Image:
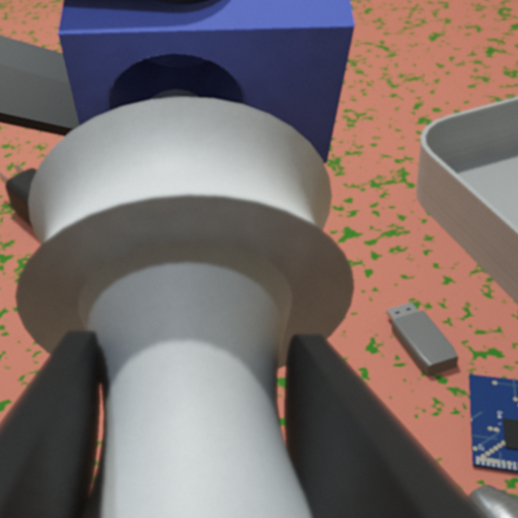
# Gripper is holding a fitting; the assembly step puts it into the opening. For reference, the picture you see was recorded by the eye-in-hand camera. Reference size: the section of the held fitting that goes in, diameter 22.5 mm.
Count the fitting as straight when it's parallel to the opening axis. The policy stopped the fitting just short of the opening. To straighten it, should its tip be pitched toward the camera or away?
Its tip should be pitched toward the camera.
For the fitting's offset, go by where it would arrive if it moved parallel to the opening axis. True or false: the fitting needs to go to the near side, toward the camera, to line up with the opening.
False
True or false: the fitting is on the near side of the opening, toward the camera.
True
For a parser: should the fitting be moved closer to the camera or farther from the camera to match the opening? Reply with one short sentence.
It should be moved farther from the camera.
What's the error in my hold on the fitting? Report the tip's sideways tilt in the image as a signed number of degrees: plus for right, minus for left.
-3°
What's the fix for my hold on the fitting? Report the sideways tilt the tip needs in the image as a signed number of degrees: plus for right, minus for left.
3°
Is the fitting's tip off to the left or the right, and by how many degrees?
The left, 3°
